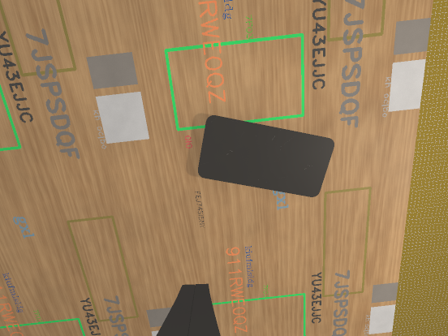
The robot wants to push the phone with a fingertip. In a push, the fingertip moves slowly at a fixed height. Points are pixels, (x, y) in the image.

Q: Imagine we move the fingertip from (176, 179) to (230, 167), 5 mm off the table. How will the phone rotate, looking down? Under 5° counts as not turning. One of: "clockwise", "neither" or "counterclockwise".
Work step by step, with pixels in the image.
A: In the image, it goes mostly right.
The center of mass is at (264, 157).
The push's line passes through the center of mass.
Pushing right, through the center of mass, slides it with almost no turn.
Answer: neither
